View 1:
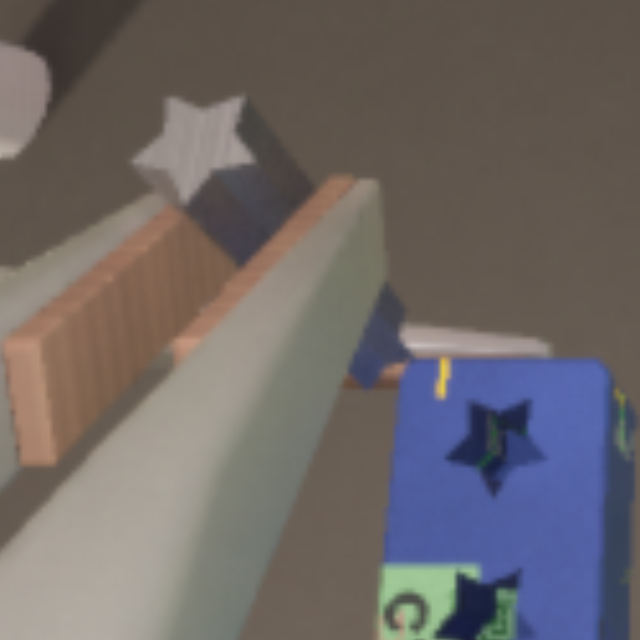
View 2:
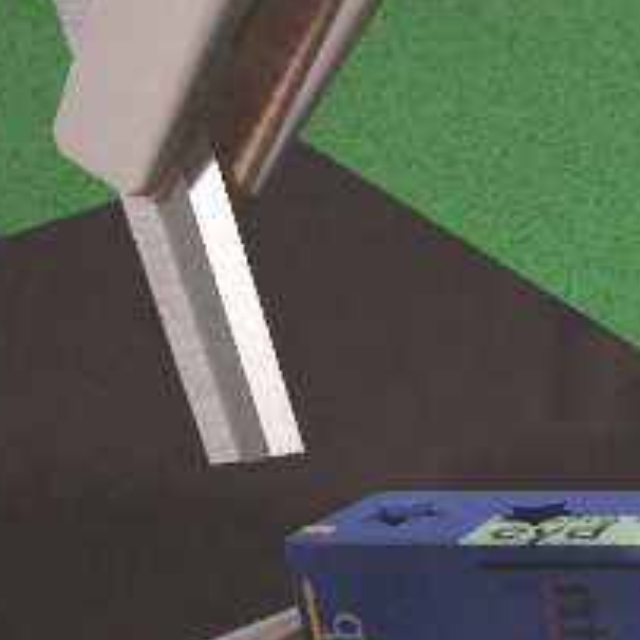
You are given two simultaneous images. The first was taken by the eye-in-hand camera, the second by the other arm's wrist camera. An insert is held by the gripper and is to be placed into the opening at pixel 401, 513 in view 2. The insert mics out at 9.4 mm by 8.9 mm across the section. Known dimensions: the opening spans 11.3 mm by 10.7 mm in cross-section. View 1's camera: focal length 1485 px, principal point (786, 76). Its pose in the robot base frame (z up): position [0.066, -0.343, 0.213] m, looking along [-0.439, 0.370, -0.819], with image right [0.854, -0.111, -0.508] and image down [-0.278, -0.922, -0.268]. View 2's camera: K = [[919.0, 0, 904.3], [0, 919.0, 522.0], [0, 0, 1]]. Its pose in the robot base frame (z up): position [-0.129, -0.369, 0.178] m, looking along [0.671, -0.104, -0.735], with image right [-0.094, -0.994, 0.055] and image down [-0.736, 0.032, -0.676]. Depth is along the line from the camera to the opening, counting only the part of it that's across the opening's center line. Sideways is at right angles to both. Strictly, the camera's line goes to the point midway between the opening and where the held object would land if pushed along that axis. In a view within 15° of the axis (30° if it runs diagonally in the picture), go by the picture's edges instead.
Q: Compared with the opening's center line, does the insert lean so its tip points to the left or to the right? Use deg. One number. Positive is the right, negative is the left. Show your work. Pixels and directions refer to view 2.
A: Tip at (262, 454)
20 mm back along its center line: (205, 275)
If it were straight, that would be at (223, 274)
The difference has a component of 19.3 px to the left
At about 11.34 px/mm, that's 19.3 / 11.34 = 1.7 mm
Its rear end leans asin(1.7 / 20) = 5° that way, so its tip points to the right
Final answer: 5
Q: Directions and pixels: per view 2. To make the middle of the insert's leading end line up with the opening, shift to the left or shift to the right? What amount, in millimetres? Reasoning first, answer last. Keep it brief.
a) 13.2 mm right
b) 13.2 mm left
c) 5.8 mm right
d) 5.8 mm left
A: Tip at (262, 454), opening at (401, 513)
Gap along the axis ≈ 10.5 mm
Pushed straight in, it lands at (280, 541)
Its miss has a component of 123.9 px to the left
Scale that way ≈ 9.4 px/mm
Offset = 123.9 / 9.4 = 13.2 mm
Final answer: a
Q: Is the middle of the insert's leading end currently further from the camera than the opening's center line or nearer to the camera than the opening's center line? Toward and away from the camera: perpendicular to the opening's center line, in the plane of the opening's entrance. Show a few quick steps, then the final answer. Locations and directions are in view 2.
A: View 2: tip at (262, 454), opening at (401, 513)
View 1: tip at (373, 345), opening at (497, 442)
Let g be the gap along the axis, d the offset away from view 2's camera, and s the offset to the right in view 2
s ≈ -13.2 mm
In view 2 it looks 8.7 mm out along the axis: 0.97 g + 0.25 d + 0.01 s = 8.7
In view 1 it looks -0.4 mm across the axis (down is positive): -0.92 d + 0.38 s = -0.4
Solving: g = 10.4 mm, d = -5.0 mm
Final answer: nearer
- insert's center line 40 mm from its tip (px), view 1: (241, 194)
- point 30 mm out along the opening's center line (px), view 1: (432, 394)
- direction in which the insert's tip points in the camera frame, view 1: [0.02, 0.46, 0.89]
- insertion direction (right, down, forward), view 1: [0.01, 0.37, 0.93]
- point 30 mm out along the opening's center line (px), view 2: (361, 275)
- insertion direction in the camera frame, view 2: [0.00, 0.95, 0.30]
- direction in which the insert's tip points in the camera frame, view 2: [0.10, 0.95, 0.30]
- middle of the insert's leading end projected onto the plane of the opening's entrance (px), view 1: (399, 365)
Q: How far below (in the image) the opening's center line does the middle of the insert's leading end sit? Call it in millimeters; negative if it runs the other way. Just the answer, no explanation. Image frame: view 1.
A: -8.4
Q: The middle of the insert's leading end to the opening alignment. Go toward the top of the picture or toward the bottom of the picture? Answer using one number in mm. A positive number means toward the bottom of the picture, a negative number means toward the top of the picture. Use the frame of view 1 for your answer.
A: 8.4
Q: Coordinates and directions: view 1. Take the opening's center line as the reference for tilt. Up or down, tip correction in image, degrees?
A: Up 6°
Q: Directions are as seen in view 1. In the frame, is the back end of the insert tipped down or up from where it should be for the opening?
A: up
